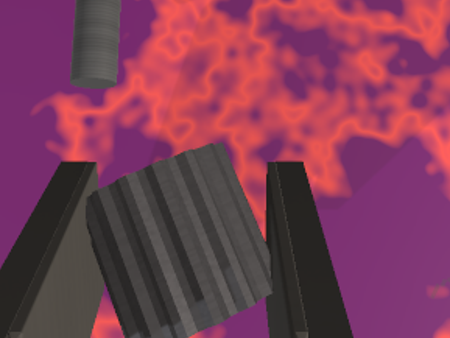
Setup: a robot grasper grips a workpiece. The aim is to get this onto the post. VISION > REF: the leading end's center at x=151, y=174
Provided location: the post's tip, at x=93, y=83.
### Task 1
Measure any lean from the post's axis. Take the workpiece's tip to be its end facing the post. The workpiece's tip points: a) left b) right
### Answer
a
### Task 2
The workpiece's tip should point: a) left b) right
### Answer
b
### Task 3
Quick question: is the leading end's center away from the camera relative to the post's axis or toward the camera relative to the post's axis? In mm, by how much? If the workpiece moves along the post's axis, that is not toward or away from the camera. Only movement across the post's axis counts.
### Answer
Toward, 6 mm
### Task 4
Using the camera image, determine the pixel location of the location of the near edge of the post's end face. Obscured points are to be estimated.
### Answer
x=92, y=77
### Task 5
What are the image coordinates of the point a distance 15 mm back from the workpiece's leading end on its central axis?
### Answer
x=189, y=269
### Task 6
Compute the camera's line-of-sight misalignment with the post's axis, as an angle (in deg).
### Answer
77°
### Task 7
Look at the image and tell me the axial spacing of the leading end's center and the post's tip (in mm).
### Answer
15 mm
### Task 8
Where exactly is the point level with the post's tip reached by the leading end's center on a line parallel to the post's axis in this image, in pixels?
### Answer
x=154, y=77
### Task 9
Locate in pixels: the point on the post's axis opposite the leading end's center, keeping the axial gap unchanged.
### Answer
x=87, y=176
